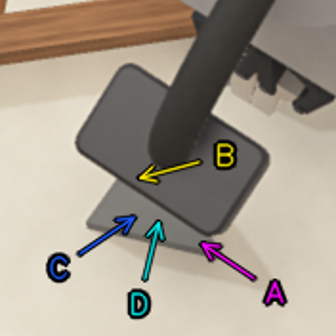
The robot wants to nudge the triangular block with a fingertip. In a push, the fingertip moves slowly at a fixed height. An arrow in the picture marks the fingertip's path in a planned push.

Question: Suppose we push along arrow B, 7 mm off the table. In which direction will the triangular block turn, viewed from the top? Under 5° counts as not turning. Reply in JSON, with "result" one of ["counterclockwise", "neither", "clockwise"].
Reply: {"result": "counterclockwise"}

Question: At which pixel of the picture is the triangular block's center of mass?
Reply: [150, 209]

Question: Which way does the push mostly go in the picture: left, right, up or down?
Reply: left

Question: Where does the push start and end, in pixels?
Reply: From [199, 162] to [140, 177]
